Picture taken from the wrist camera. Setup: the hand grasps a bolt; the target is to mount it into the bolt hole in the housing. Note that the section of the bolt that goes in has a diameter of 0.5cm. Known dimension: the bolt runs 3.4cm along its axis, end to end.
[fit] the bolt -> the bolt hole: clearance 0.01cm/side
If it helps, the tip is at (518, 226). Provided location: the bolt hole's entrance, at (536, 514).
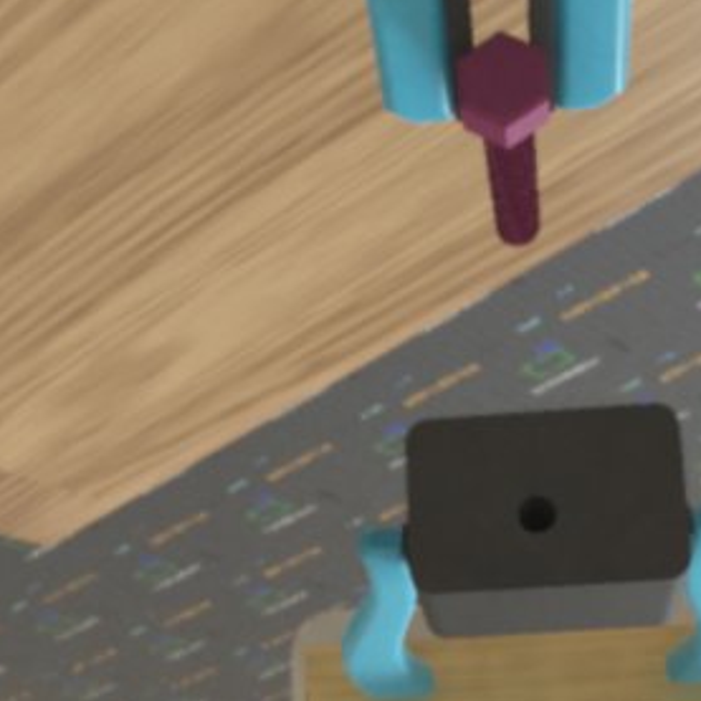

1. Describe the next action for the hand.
Tilt the bolt's back end 9° to the far side, pivoting on its tip. Move the bolt 1 mm right and 20 mm to the near side. Then push it straight in.
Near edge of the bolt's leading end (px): (519, 247)
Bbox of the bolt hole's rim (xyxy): [517, 496, 556, 533]
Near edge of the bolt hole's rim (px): (537, 533)
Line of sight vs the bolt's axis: 22°
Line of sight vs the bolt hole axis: 19°
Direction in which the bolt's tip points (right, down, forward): [0.11, 0.10, 0.99]
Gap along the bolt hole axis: 39 mm
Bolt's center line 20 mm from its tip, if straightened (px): (512, 116)
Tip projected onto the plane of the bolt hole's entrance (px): (526, 376)
